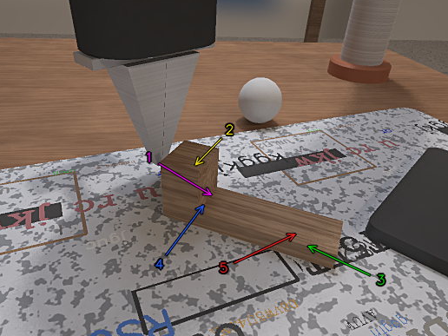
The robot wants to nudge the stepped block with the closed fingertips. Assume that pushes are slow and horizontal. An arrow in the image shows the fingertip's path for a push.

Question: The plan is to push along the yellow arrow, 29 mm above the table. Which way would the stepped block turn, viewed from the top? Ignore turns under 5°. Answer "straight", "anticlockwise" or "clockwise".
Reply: anticlockwise
